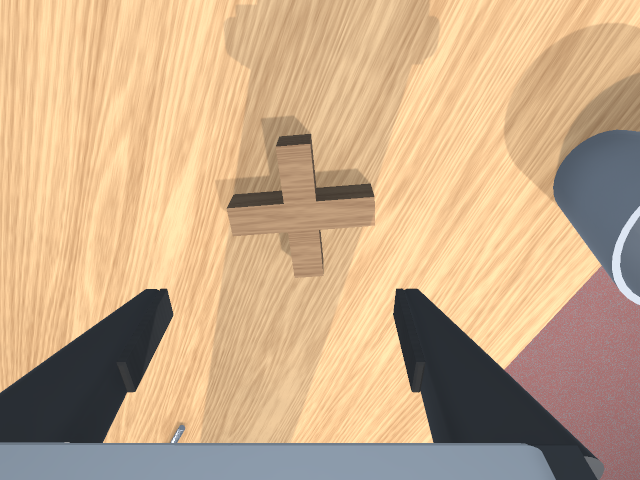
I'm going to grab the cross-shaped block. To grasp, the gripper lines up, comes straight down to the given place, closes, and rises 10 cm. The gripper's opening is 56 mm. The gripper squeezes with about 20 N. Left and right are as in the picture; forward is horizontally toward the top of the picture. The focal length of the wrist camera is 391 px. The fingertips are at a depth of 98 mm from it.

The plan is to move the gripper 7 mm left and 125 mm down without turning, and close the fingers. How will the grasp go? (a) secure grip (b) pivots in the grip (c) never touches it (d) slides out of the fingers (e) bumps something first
c

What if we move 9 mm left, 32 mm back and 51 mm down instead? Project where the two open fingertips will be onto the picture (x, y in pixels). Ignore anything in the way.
[204, 284] and [342, 284]

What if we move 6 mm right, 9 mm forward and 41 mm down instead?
[227, 202] and [396, 202]

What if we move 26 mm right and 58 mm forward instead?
[255, 44] and [571, 42]
